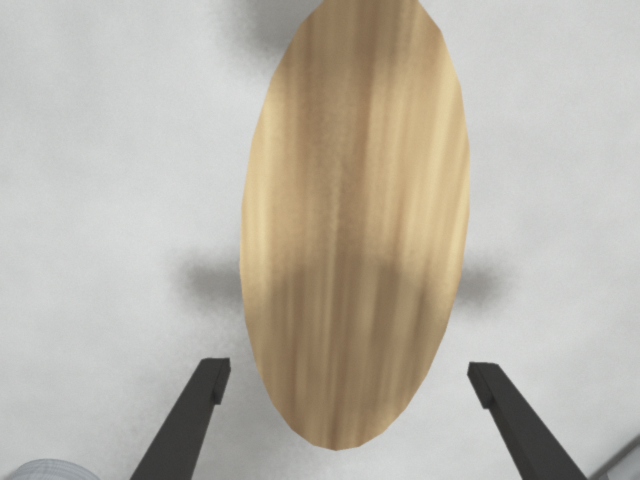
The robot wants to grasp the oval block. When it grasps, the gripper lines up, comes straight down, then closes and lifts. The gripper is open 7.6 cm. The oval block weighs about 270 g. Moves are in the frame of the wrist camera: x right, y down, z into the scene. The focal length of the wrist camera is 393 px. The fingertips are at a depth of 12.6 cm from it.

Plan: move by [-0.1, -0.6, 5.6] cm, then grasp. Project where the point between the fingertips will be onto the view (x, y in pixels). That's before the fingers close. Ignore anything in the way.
[337, 314]

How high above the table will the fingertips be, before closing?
0.9 cm

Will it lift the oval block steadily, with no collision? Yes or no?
Yes

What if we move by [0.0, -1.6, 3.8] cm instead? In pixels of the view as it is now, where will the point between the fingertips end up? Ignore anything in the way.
[342, 297]

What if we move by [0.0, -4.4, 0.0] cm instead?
[349, 229]

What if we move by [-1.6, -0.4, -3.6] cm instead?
[291, 396]

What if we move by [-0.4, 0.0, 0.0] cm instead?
[335, 365]

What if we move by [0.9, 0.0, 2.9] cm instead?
[365, 342]

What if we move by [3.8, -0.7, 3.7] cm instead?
[435, 320]

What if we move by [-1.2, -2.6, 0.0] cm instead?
[312, 284]

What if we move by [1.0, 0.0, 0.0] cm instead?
[381, 366]
